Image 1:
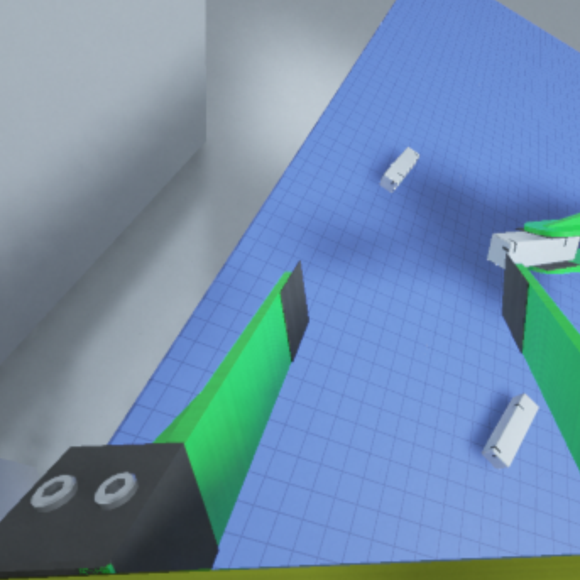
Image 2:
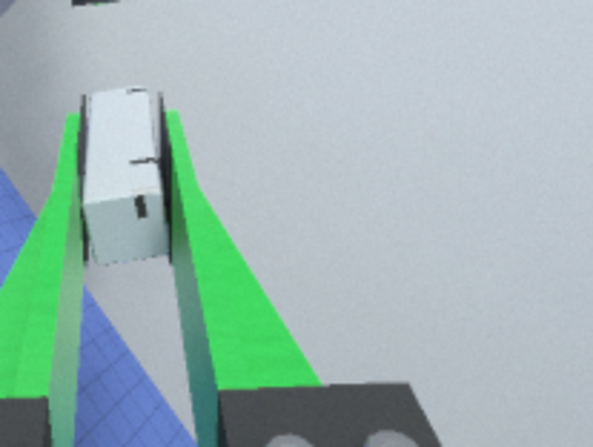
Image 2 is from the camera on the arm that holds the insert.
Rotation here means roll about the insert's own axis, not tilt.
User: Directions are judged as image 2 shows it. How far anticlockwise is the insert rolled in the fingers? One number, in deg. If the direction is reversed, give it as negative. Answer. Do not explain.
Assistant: 8
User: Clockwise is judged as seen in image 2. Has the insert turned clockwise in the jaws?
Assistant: no
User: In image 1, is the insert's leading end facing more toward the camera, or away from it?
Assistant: toward
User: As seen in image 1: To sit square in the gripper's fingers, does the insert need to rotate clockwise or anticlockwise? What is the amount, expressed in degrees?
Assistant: 8° anticlockwise
